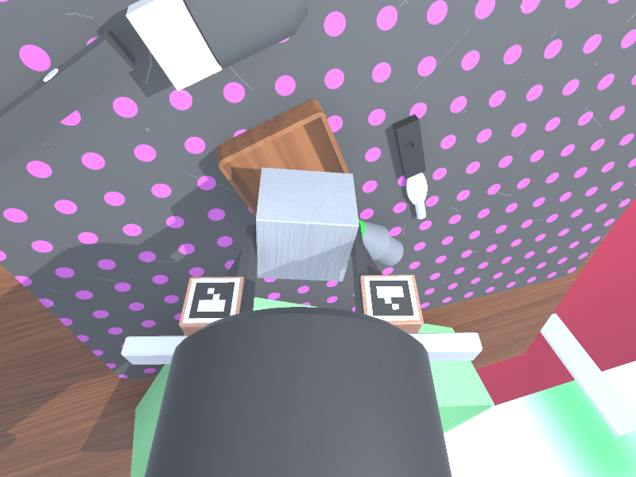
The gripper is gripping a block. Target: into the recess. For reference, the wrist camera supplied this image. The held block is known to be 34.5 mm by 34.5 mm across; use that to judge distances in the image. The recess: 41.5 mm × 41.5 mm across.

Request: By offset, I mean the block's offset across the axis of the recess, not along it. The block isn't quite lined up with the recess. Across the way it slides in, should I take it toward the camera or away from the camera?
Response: toward

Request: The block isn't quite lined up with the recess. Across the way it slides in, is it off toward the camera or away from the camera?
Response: away

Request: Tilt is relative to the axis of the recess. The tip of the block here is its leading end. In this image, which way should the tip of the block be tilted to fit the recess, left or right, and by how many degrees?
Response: Left, 13 degrees

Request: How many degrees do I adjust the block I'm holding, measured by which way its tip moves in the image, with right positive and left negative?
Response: -13°

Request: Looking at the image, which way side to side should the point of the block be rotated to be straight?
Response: Left

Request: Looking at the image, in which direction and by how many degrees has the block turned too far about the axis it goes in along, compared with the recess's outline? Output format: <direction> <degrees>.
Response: clockwise 27

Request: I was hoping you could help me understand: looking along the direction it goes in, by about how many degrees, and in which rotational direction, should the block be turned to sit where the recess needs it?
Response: 27° counterclockwise

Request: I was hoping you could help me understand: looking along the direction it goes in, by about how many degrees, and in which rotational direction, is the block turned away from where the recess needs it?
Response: 27° clockwise

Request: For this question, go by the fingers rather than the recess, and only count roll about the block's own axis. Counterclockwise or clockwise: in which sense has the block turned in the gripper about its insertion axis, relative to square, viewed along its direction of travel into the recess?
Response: Clockwise

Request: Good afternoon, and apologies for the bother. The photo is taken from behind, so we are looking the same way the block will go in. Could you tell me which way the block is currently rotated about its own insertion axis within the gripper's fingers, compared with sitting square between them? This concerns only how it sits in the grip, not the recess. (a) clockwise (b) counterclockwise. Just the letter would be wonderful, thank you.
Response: a

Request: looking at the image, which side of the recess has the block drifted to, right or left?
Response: right

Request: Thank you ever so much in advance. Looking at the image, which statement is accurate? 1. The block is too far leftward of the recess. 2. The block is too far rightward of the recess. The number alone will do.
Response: 2

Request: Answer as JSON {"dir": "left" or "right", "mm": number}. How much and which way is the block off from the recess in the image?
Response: {"dir": "right", "mm": 2}
